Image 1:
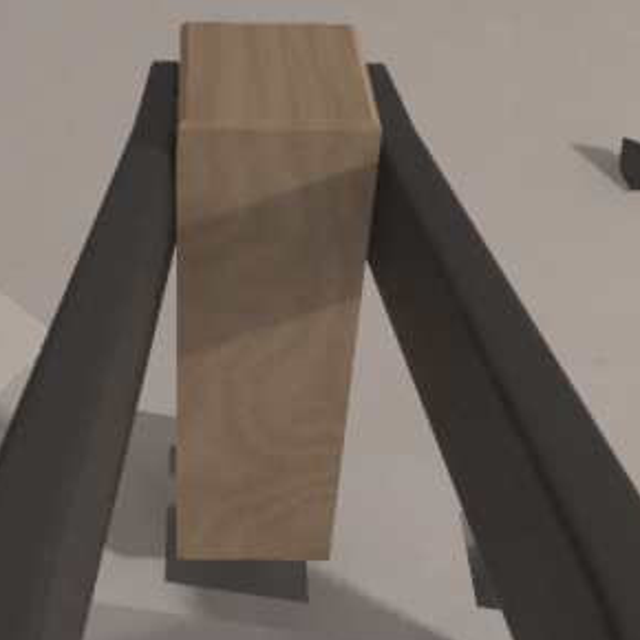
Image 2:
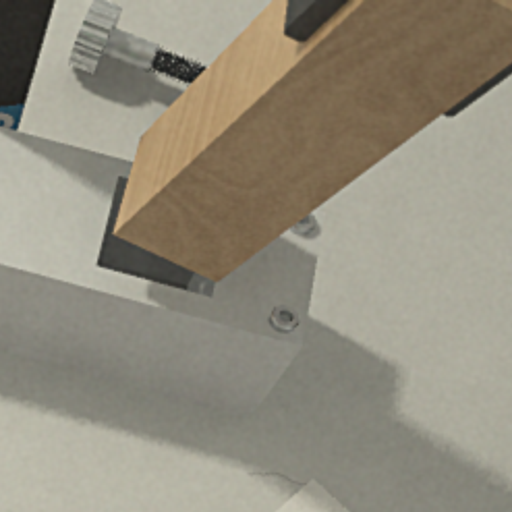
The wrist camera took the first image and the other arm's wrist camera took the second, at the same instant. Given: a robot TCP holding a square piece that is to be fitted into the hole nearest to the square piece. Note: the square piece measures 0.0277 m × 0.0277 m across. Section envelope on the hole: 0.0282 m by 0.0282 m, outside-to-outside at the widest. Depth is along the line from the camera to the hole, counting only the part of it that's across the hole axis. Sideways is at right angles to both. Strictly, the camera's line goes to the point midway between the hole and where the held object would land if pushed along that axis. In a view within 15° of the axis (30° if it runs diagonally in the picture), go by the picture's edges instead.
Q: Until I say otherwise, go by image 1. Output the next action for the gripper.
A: Swing the square piece's top 16° right, pivoting on its leading end. Then push it straight in.
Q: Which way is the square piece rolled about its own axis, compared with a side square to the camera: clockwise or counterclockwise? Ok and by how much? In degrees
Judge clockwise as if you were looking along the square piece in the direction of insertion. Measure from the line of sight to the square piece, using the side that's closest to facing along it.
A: Counterclockwise, 5°
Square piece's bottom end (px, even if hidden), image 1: (249, 496)
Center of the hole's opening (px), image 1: (236, 520)
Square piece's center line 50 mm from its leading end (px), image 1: (260, 307)
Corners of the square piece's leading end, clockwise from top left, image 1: (184, 440), (309, 442), (321, 558), (183, 556)
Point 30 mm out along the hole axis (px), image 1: (283, 436)
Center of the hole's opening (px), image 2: (164, 235)
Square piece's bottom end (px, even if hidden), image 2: (176, 211)
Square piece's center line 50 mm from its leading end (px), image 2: (308, 94)
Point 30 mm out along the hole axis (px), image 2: (205, 151)
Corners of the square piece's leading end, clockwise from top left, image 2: (141, 145), (233, 189), (211, 278), (116, 234)
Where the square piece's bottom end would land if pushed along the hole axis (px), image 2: (164, 235)
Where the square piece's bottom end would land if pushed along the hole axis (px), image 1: (236, 520)
